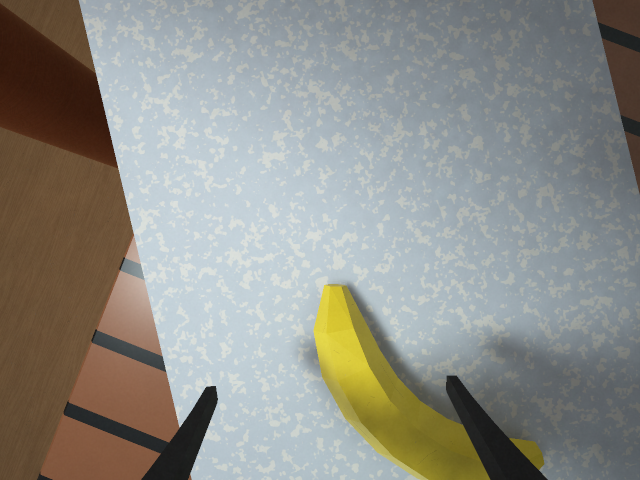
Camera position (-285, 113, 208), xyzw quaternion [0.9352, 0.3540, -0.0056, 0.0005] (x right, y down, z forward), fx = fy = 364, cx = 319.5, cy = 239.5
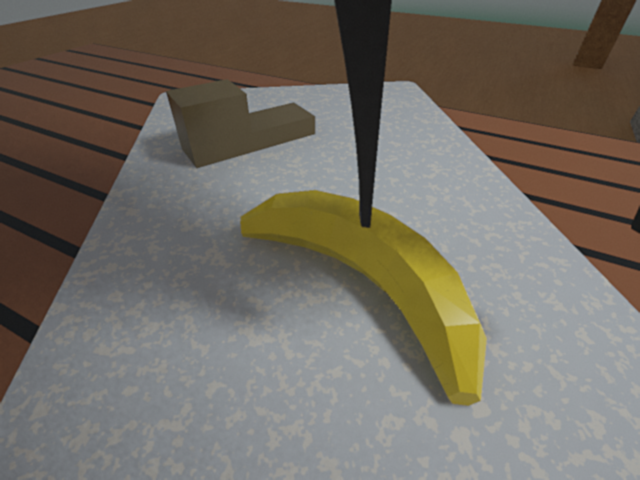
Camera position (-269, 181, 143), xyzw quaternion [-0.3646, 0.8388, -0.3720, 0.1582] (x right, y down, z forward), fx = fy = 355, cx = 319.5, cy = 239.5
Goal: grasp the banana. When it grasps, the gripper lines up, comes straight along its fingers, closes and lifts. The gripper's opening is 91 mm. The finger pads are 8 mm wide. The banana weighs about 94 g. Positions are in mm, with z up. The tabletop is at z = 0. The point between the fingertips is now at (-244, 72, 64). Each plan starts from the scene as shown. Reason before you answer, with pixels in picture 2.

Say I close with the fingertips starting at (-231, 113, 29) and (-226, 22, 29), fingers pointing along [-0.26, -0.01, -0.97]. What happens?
Open fingertips: (382, 333) and (489, 221)
Their height above the table: 29 mm
Way in: clear.
The fingers overlap it by 2 mm from their tips.
They meet a corner or a slope.
That's too steep for friction to hold.
Answer: It slips out of the fingers as they lift.

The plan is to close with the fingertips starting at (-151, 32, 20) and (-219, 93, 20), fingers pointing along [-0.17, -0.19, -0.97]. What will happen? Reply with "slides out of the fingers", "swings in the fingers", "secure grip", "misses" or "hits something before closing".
Open fingertips: (364, 183) and (388, 299)
Their height above the table: 20 mm
Way in: clear.
The fingers overlap it by 12 mm from their tips.
They meet a corner or a slope.
That's too steep for friction to hold.
Answer: slides out of the fingers
